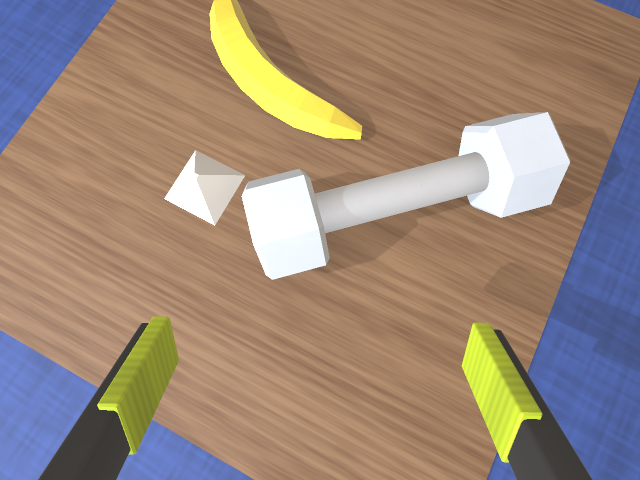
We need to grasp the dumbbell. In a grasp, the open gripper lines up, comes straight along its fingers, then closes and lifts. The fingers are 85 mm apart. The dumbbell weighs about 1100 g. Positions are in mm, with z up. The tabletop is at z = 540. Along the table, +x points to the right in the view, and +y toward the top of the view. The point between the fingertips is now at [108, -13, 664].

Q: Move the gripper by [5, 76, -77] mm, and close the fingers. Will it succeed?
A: No.

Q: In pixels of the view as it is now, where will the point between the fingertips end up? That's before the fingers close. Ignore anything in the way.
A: [329, 187]
